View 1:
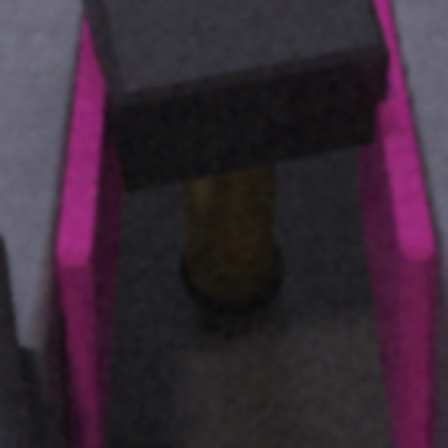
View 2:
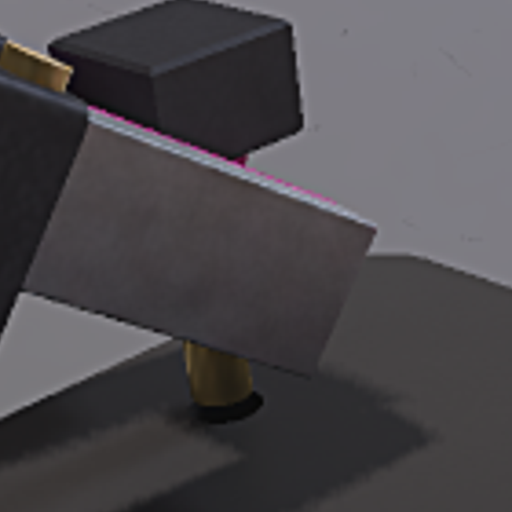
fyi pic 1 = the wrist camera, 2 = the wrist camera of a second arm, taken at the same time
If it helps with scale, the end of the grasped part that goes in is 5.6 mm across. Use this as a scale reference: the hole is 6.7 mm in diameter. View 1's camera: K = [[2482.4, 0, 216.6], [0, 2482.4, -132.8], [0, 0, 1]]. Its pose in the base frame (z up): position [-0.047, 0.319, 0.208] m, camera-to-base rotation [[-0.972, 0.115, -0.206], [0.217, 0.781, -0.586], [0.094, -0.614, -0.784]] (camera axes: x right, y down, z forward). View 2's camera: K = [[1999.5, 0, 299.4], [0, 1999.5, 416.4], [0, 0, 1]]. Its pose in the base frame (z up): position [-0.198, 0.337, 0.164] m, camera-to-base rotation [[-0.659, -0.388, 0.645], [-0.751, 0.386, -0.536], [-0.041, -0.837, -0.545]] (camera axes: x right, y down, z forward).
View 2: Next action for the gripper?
It's lined up and straight, so push it straight in.
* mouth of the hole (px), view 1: (232, 269)
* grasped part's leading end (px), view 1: (230, 261)
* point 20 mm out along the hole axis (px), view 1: (229, 106)
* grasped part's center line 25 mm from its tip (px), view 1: (226, 48)
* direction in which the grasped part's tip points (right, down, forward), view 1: [0.01, 0.60, 0.80]
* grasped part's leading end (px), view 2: (221, 391)
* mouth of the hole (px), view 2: (225, 405)
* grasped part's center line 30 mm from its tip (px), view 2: (173, 68)
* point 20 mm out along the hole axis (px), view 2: (195, 197)
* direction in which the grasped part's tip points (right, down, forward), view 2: [0.11, 0.87, 0.47]
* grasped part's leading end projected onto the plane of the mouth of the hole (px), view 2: (223, 405)
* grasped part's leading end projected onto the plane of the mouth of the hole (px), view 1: (230, 271)
